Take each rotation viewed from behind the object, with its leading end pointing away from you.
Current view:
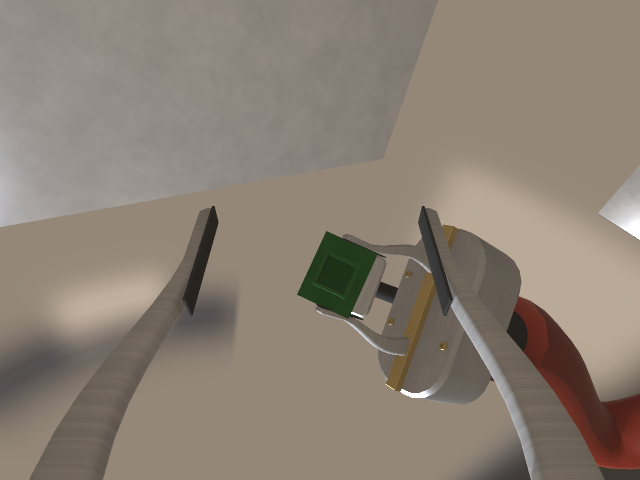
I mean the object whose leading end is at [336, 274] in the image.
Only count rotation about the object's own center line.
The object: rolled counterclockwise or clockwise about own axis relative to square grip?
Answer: counterclockwise
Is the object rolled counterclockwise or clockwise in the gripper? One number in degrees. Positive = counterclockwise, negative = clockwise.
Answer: +4.1
